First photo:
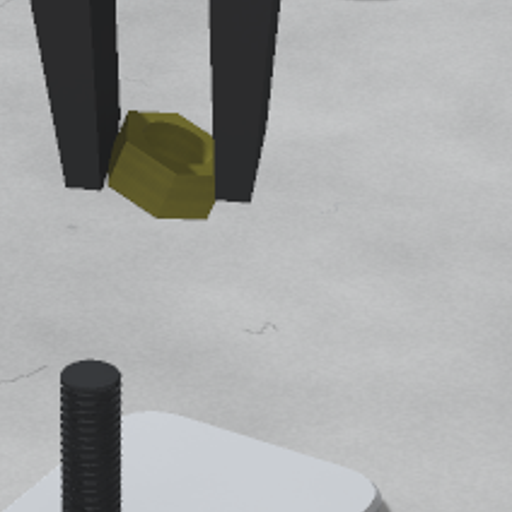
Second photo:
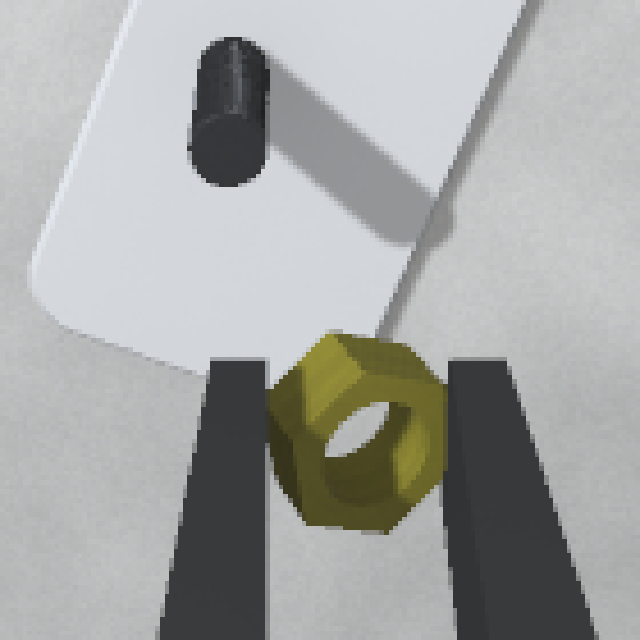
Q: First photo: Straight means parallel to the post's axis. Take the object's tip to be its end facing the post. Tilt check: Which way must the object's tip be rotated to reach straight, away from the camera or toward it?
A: The tip must be rotated 5° toward the camera.
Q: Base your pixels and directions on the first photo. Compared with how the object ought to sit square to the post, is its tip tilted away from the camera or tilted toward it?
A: Away from the camera
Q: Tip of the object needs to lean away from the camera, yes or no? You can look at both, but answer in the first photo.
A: No
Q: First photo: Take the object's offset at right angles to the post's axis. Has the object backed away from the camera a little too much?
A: No
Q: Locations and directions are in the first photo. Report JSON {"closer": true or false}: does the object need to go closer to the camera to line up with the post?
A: {"closer": false}
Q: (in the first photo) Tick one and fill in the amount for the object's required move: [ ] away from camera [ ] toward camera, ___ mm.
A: Away from camera, 10.2 mm
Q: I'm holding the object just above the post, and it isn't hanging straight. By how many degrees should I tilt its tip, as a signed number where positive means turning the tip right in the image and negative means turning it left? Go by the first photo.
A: 21°
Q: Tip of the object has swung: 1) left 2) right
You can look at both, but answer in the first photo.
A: 1
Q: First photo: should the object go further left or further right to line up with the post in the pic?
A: further left
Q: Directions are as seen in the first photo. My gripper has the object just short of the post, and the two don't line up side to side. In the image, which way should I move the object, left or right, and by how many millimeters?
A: Left, 8.2 mm
